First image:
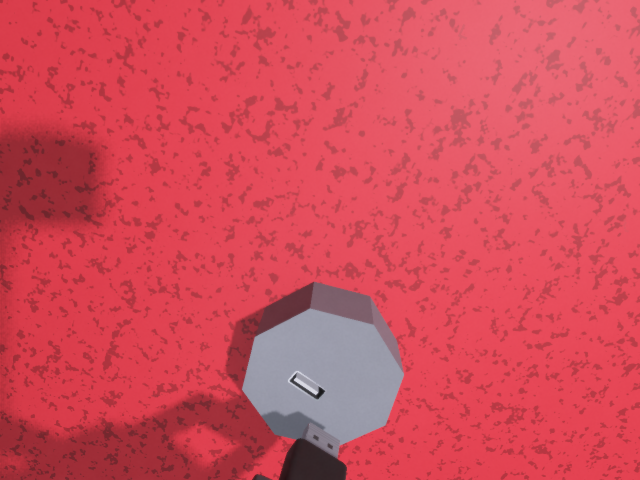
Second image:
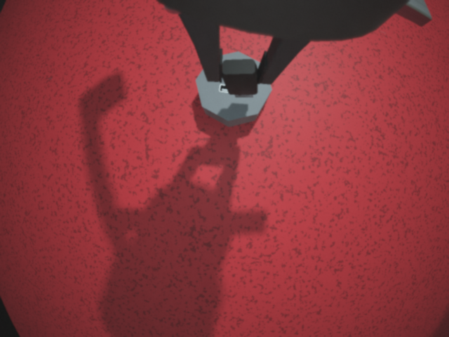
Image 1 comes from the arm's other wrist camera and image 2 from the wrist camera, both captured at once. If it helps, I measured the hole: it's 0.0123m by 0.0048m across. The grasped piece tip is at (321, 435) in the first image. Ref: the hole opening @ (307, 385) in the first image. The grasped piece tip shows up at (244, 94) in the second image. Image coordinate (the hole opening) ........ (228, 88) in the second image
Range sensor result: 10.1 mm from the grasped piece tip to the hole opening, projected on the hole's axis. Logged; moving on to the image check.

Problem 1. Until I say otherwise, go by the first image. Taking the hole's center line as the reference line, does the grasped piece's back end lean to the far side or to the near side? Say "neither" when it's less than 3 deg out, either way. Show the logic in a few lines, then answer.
If it were straight, the grasped piece would be seen about 41° from end-on
It's seen about 37° from end-on
Its back end leans 41 - 37 = 4° to the near side, so its leading end points to the far side
=> near side
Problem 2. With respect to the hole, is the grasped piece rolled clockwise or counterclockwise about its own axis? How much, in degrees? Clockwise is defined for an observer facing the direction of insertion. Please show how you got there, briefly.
Across its leading end, its midline runs from (306, 426) to (337, 444)
Matched to the hole, that would run from (307, 424) to (336, 446)
So it's rolled about 7° counterclockwise
=> counterclockwise, 7 deg
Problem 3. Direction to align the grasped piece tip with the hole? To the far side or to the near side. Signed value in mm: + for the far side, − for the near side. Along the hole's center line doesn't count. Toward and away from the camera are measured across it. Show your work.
The first image: leading end at (321, 435), hole at (307, 385)
The second image: leading end at (244, 94), hole at (228, 88)
Let g be the gap along the axis, d the offset away from the first image's camera, and s the offset to the right in the first image
s ≈ 6.3 mm
In the first image it looks 15.1 mm out along the axis: 0.58 g + 0.81 d - 0.03 s = 15.1
In the second image it looks -4.3 mm out along the axis: 0.36 g - 0.87 d + 0.34 s = -4.3
Solving: g = 10.2 mm, d = 11.6 mm
=> -11.6
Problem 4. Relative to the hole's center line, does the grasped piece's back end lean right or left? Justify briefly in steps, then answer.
Leading end at (321, 435)
10 mm back along its center line: (317, 456)
If it were straight, that would be at (320, 458)
The difference has a component of 3.1 px left
At about 3.2 px/mm, that's 3.1 / 3.2 = 1.0 mm
Its back end leans asin(1.0 / 10) = 6° that way, so its leading end points right
=> left
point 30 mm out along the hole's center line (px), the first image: (299, 449)
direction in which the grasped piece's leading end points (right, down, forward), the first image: [0.14, -0.24, 0.96]
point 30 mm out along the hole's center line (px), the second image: (227, 71)
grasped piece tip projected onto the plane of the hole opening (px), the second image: (243, 99)
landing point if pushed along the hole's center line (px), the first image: (323, 415)
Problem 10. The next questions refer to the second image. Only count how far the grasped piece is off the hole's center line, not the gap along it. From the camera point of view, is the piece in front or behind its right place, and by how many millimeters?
In front, 7.5 mm
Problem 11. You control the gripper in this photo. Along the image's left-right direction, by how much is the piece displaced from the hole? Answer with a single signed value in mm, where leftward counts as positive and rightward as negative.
-10.9 mm
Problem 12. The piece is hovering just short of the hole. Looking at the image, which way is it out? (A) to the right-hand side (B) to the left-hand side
A
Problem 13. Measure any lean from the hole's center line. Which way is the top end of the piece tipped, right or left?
It's tipped left.
